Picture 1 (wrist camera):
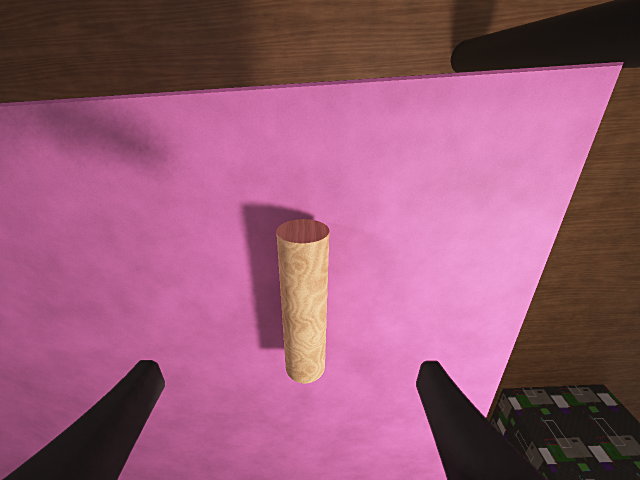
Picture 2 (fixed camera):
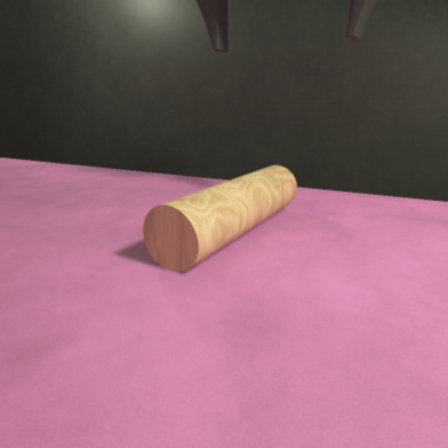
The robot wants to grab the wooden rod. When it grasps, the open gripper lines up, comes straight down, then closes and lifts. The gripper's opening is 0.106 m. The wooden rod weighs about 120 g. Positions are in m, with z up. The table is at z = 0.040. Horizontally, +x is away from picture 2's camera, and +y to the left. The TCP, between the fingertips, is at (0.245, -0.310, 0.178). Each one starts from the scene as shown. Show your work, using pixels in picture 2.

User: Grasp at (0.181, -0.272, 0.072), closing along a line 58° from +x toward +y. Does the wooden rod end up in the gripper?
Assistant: Open fingertips: (178, 183) and (304, 201)
Their height above the table: 0.032 m
Way in: clear.
The fingers overlap it by 0.008 m from their tips.
They meet a corner or a slope.
That's too steep for friction to hold.
Answer: No

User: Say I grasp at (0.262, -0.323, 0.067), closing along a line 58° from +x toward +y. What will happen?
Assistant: Open fingertips: (236, 172) and (340, 183)
Their height above the table: 0.027 m
Way in: clear.
Between the pads: nothing. They close 0.006 m to the side of it.
Answer: The fingers miss it, and close on air.

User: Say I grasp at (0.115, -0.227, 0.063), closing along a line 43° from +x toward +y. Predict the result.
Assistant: Open fingertips: (115, 214) and (221, 264)
Their height above the table: 0.023 m
Way in: clear.
The fingers overlap it by 0.017 m from their tips.
They meet a corner or a slope.
That's too steep for friction to hold.
Answer: It slips out as the fingers close.
